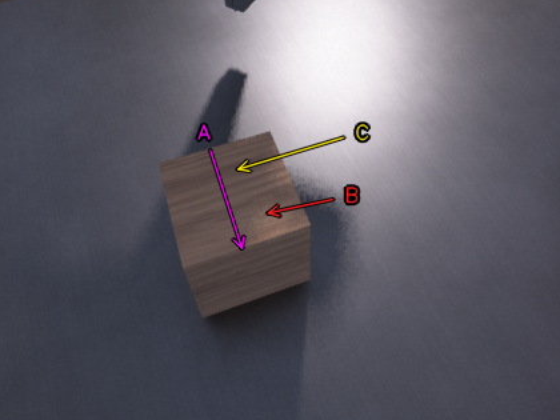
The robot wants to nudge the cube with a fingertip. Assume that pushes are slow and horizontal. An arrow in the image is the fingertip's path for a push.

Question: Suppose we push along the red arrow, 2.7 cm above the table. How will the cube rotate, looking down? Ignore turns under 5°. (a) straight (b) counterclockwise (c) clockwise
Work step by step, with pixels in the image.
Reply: The push goes from [333, 199] to [268, 212].
In the image, it goes mostly left.
The center of mass is at [236, 223].
The push's line passes through the center of mass.
Pushing left, through the center of mass, slides it with almost no turn.
Answer: a
